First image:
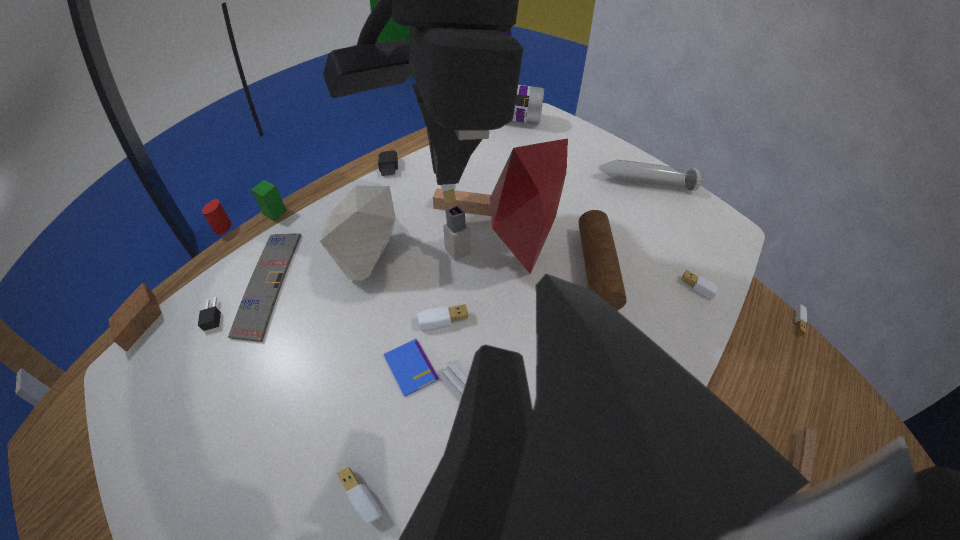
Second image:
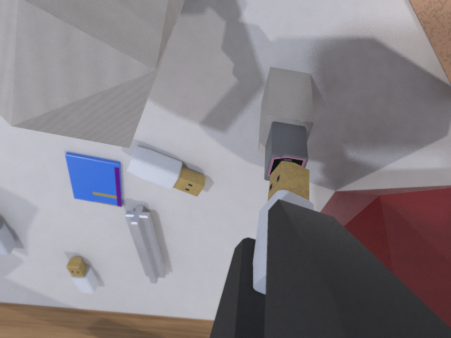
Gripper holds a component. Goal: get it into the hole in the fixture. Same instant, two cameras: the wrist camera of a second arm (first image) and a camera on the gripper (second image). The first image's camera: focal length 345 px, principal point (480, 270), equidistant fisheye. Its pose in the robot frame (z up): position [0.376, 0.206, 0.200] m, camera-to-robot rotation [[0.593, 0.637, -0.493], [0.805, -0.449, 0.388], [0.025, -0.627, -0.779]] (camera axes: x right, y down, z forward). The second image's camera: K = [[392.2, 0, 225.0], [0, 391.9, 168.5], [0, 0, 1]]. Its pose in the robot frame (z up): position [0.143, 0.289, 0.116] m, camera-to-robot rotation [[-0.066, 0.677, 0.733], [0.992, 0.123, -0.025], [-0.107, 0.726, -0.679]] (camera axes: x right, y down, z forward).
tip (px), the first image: (449, 199)
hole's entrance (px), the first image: (455, 211)
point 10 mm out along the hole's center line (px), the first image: (454, 199)
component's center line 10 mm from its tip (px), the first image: (448, 188)
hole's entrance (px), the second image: (285, 169)
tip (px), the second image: (288, 173)
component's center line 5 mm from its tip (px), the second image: (287, 186)
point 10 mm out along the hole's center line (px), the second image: (286, 195)
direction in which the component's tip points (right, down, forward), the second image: [0.16, -0.67, 0.72]
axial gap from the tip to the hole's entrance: 7.3 mm
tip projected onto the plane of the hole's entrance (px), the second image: (287, 154)
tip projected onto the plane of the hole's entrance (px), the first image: (450, 207)
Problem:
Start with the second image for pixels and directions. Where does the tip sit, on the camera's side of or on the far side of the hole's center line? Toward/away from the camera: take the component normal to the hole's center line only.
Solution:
camera's side
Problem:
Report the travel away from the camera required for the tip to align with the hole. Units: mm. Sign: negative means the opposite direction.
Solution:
5.3
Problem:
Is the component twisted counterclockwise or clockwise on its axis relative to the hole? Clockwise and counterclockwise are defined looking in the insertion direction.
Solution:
clockwise
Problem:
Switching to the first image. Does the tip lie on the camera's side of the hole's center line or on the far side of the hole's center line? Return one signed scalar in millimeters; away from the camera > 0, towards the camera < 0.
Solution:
4.5
